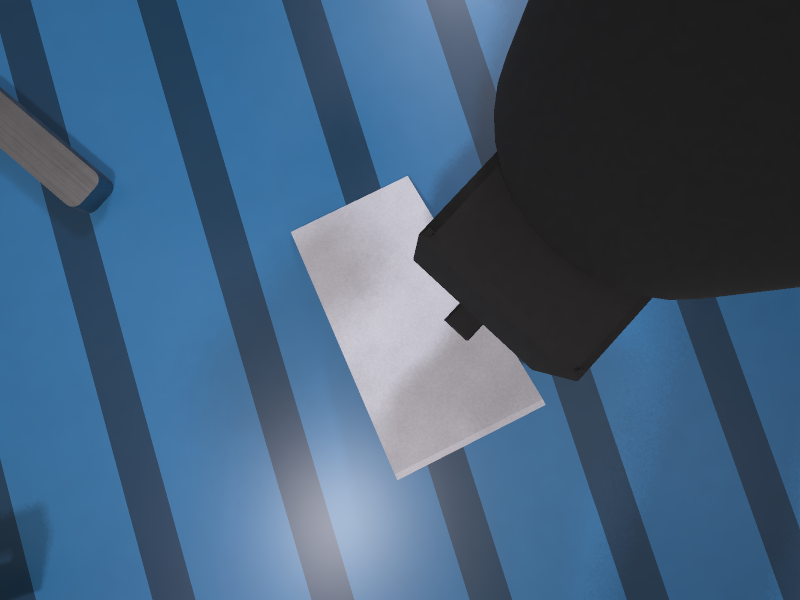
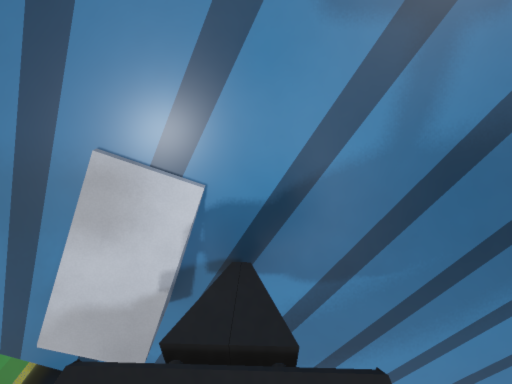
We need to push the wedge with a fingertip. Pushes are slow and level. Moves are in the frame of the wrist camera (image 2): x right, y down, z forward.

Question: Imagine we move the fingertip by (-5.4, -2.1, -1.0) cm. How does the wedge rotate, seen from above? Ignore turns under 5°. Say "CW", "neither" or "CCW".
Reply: CCW

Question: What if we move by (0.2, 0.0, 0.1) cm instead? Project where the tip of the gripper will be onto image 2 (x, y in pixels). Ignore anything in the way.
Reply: (245, 269)

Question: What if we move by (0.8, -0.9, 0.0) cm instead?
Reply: (255, 253)

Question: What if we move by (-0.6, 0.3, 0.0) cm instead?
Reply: (231, 274)

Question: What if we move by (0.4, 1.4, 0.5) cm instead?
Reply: (248, 290)

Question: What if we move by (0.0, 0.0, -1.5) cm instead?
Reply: (240, 279)
